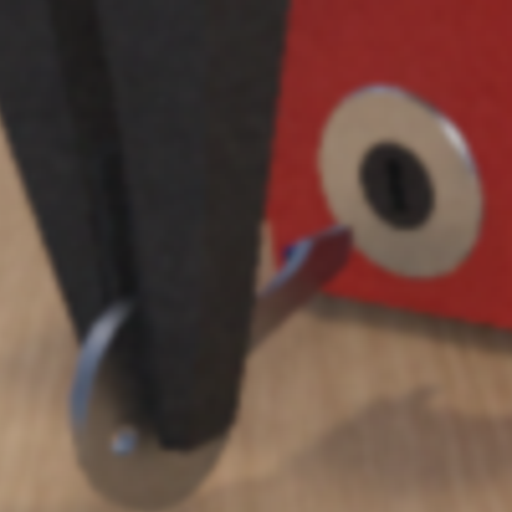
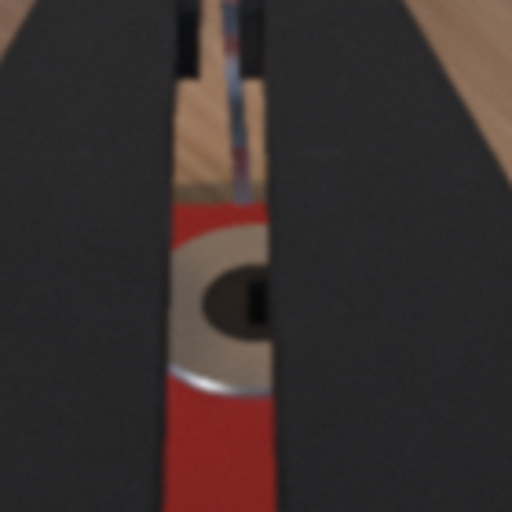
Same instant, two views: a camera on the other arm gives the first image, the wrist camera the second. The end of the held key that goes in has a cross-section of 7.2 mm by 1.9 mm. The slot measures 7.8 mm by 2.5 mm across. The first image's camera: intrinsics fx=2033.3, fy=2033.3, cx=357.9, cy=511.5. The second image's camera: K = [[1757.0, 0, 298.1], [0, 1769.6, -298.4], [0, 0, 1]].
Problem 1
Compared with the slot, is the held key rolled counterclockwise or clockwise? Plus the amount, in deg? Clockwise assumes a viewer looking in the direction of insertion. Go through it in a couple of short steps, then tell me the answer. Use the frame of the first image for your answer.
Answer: Across its tip, its midline runs from (345, 224) to (349, 238)
Matched to the slot, that would run from (345, 224) to (349, 238)
So it's rolled about 0°
Final answer: 0 deg
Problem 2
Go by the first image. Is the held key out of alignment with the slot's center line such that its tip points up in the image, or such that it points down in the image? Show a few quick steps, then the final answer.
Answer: Tip at (347, 231)
50 mm back along its center line: (115, 437)
If it were straight, that would be at (88, 383)
The difference has a component of 60.1 px down in the image
At about 8.43 px/mm, that's 60.1 / 8.43 = 7.1 mm
Its tail end leans asin(7.1 / 50) = 8° that way, so its tip points up in the image
Final answer: Up
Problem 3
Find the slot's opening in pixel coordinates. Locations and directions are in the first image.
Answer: (396, 186)
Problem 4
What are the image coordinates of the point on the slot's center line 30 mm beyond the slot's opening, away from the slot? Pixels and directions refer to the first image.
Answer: (257, 266)
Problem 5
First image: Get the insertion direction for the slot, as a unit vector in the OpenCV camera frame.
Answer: [0.61, -0.45, 0.65]
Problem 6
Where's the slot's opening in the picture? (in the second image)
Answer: (258, 301)
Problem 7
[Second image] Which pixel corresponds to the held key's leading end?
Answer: (243, 200)
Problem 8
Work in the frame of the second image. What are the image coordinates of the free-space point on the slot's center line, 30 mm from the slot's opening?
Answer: (253, 80)
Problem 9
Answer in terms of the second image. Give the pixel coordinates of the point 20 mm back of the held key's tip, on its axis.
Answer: (231, 36)
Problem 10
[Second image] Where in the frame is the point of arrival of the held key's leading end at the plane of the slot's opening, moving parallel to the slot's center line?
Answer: (246, 293)
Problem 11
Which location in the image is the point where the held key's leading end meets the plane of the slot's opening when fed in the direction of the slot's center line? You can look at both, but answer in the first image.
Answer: (405, 197)
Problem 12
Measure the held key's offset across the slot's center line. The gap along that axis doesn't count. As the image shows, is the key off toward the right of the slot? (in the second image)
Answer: No
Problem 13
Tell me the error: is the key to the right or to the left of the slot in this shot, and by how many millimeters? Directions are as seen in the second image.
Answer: To the left, 1.4 millimeters
